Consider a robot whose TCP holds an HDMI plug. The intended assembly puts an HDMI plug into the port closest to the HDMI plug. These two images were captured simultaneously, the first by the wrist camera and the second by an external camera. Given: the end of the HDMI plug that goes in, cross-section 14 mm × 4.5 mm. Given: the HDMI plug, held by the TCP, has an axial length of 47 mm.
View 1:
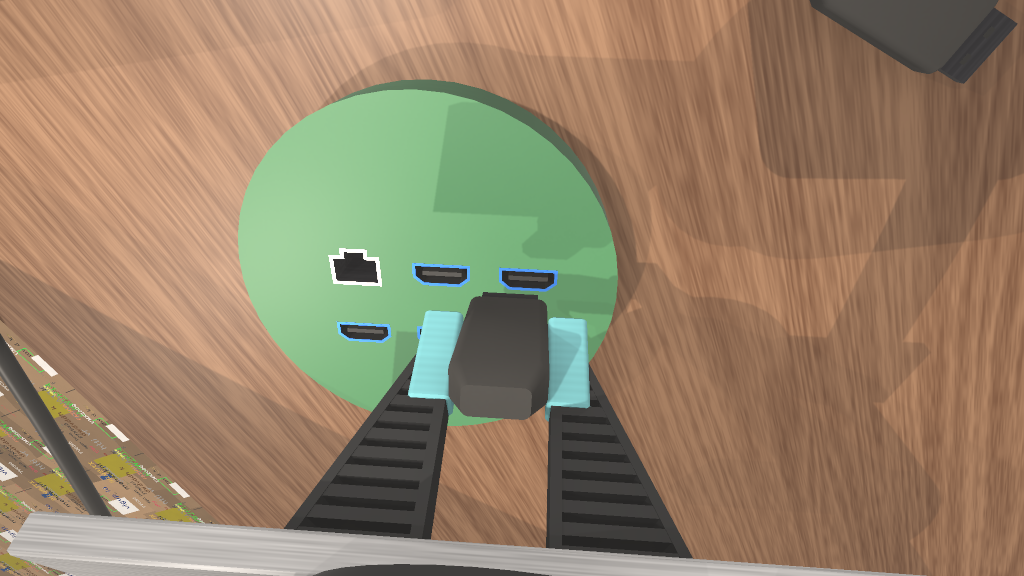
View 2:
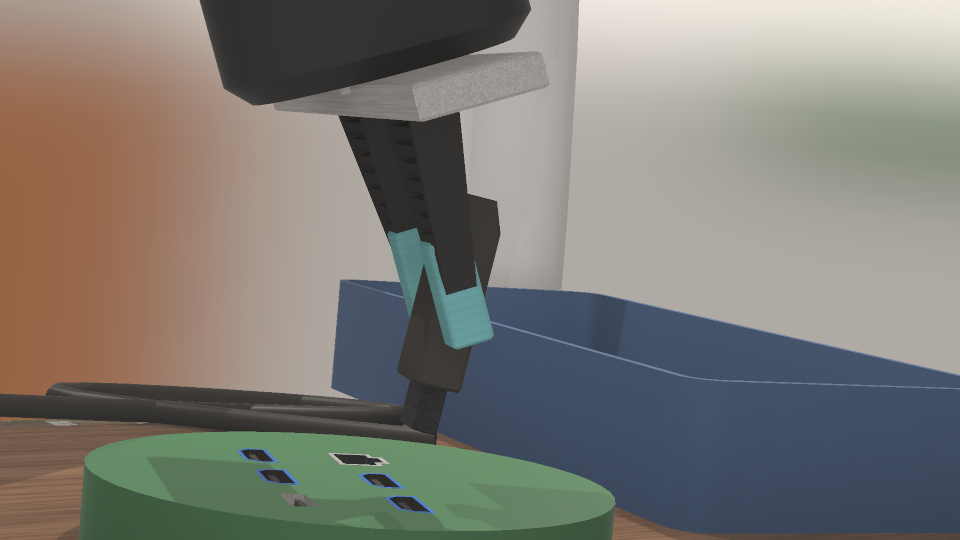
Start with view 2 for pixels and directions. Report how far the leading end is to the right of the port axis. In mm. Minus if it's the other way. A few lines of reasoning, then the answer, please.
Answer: Leading end at (416, 427), port at (407, 504)
Gap along the axis ≈ 14.3 mm
Pushed straight in, it lands at (410, 500)
Its miss has a component of 1.9 px to the right
Scale that way ≈ 5.15 px/mm
Offset = 1.9 / 5.15 = 0.4 mm
So: 0.4
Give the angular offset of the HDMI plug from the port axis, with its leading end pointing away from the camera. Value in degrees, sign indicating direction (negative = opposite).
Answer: -2
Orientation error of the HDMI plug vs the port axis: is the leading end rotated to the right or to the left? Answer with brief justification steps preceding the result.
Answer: Leading end at (416, 427)
30 mm back along its center line: (454, 278)
If it were straight, that would be at (429, 274)
The difference has a component of 24.9 px to the right
At about 5.15 px/mm, that's 24.9 / 5.15 = 4.8 mm
Its back end leans asin(4.8 / 30) = 9° that way, so its leading end points to the left
So: Left
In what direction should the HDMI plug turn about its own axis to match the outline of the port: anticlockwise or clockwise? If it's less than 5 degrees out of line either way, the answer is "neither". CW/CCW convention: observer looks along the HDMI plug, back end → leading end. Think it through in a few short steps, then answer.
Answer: Across its leading end, its midline runs from (405, 425) to (427, 429)
Matched to the port, that would run from (405, 425) to (427, 429)
So it's rolled about 0°
So: neither
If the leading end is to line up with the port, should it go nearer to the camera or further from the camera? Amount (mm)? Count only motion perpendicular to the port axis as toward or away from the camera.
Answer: Nearer, 4.5 mm
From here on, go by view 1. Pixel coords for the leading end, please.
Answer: (510, 301)
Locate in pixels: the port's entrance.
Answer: (527, 280)
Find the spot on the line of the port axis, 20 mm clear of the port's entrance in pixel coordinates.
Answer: (525, 319)
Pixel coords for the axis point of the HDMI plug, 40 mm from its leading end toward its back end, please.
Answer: (498, 382)
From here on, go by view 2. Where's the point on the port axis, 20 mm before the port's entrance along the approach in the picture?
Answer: (416, 401)
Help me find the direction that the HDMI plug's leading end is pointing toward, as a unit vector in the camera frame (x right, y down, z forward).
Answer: [-0.25, 0.97, 0.02]
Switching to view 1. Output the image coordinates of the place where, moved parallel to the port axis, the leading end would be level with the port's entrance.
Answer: (513, 274)
